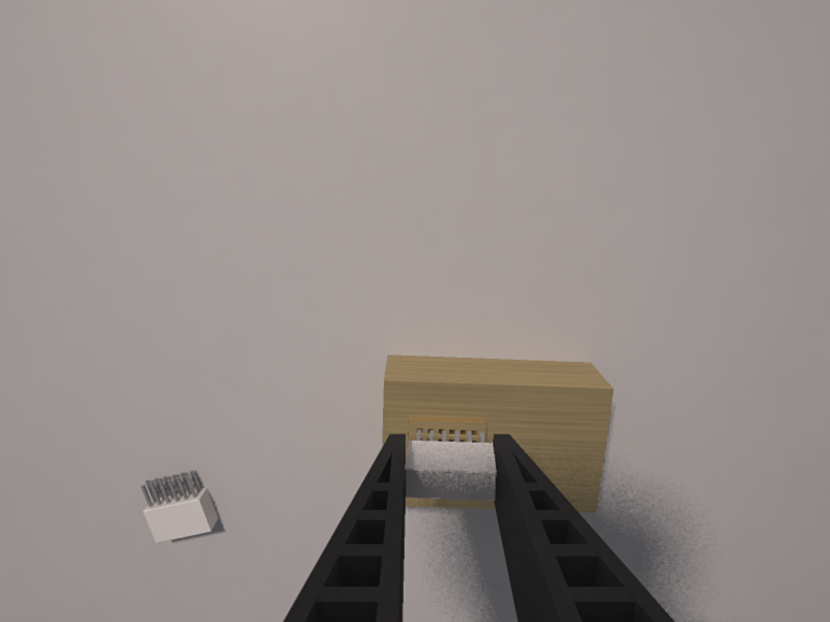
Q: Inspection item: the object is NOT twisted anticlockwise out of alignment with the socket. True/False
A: False
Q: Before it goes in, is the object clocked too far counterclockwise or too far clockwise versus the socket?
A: counterclockwise
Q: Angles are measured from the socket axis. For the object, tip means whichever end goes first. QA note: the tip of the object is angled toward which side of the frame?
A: Right
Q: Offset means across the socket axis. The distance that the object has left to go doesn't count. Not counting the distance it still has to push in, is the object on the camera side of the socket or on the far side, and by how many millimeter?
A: On the camera side, 10.9 mm.
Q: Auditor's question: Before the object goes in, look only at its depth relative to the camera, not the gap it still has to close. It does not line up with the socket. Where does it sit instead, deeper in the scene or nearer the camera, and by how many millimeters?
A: Nearer the camera, 10.9 mm
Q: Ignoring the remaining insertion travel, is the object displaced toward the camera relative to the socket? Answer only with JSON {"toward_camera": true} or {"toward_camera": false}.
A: {"toward_camera": true}
